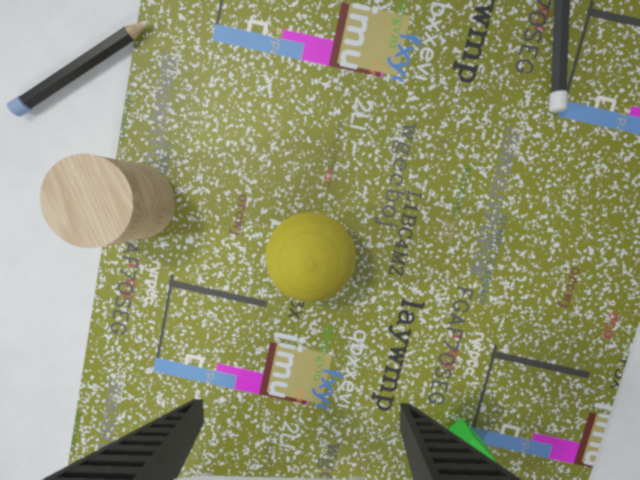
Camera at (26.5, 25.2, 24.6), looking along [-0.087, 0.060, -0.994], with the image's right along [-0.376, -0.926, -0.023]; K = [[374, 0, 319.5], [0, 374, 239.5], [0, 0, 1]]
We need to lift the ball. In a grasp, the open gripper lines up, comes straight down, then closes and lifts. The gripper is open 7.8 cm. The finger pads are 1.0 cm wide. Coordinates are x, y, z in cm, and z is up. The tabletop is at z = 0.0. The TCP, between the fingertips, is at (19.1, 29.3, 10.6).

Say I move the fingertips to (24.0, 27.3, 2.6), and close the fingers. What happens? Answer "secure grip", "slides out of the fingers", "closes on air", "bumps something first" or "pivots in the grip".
secure grip
